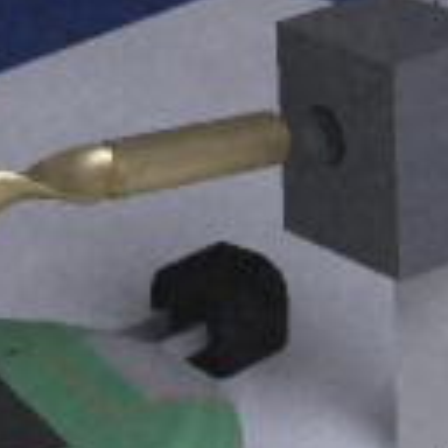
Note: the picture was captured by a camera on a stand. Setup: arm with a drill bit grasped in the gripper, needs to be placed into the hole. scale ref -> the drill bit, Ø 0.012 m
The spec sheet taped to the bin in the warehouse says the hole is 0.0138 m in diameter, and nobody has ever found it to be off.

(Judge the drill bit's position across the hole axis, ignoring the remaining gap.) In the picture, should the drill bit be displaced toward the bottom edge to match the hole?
Yes
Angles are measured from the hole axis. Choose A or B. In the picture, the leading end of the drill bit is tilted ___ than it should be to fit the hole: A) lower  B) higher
A
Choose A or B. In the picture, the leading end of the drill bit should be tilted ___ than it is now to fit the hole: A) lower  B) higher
B
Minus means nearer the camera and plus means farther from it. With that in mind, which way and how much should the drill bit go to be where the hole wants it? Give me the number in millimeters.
-6 mm
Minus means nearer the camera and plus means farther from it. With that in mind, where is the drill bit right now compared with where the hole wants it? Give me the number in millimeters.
+6 mm
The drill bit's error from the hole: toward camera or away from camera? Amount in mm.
Away from camera, 6 mm.
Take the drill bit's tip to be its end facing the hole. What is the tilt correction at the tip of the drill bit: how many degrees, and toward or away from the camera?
3° toward the camera
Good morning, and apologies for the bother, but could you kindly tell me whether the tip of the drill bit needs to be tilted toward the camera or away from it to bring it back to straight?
Toward
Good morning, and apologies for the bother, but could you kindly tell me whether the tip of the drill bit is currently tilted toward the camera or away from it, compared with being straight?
Away
